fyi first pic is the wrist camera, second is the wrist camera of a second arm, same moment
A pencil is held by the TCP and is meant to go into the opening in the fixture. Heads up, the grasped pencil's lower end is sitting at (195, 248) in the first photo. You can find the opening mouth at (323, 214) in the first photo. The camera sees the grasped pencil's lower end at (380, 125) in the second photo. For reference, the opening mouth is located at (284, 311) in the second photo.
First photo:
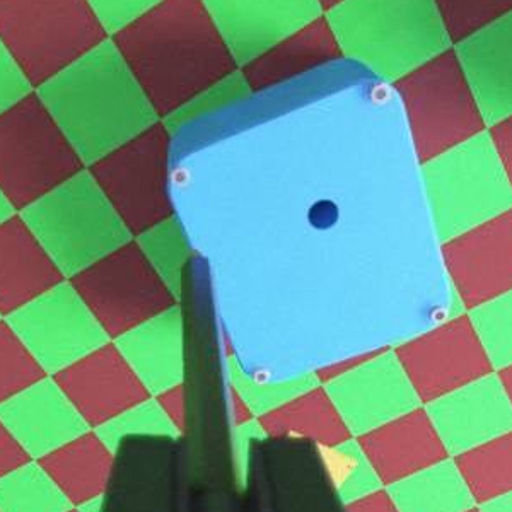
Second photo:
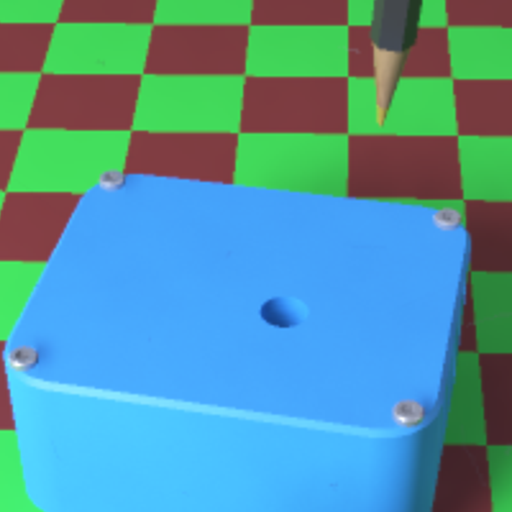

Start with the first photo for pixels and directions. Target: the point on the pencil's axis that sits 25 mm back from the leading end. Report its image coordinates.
(198, 278)
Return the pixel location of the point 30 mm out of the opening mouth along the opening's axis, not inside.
(341, 252)
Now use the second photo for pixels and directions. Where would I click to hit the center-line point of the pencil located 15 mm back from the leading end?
(390, 58)
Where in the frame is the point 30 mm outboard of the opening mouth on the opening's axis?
(285, 180)
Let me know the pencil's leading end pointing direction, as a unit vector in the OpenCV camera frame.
[-0.03, 0.68, 0.73]
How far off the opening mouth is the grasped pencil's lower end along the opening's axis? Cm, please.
2.0 cm
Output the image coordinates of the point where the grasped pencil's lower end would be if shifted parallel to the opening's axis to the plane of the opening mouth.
(375, 210)
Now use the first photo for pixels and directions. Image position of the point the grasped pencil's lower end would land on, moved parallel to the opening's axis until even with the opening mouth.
(194, 223)
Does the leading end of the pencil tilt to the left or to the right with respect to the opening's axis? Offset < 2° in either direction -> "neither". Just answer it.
neither
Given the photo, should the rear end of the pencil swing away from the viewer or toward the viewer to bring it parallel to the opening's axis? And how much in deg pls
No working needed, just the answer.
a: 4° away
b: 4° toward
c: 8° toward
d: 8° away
a
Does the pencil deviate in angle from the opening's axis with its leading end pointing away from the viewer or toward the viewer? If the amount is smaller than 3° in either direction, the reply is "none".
Away
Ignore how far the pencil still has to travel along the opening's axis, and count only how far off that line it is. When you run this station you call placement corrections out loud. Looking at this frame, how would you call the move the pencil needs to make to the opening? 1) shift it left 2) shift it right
2
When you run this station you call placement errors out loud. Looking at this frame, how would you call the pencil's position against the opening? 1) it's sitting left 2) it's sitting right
1
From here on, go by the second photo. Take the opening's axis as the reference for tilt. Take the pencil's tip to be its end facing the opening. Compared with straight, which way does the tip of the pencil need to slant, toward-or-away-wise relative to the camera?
Toward the camera
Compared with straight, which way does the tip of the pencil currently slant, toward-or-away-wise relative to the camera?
Away from the camera
